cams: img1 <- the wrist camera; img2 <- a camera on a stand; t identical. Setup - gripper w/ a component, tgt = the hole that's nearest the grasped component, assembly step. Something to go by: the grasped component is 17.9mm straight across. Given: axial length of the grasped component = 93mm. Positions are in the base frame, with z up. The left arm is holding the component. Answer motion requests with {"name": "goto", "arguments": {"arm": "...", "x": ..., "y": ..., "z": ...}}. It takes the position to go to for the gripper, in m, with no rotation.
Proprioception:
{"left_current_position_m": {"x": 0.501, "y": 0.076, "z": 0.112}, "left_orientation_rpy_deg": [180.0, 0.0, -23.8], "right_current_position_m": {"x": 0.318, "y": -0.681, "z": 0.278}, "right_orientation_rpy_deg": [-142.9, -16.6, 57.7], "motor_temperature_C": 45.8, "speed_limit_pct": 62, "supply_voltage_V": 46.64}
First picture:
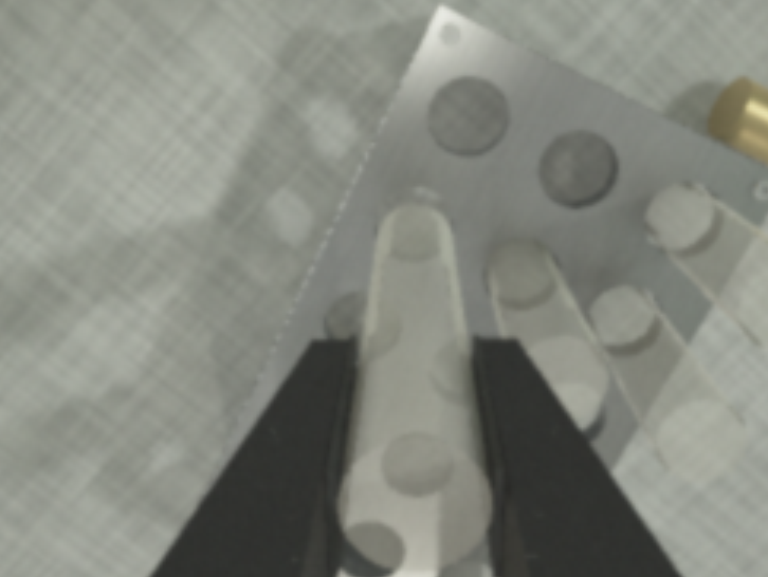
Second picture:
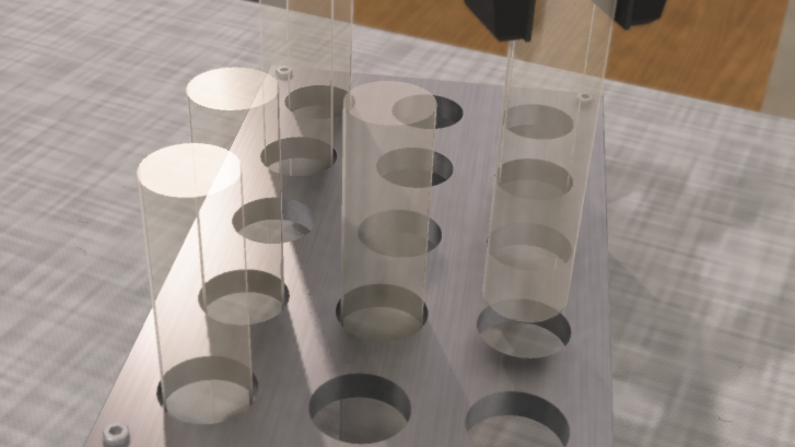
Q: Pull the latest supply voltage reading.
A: 46.64 V
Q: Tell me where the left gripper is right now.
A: {"x": 0.501, "y": 0.076, "z": 0.112}
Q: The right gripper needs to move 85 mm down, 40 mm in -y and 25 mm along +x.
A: {"name": "goto", "arguments": {"arm": "right", "x": 0.343, "y": -0.721, "z": 0.193}}
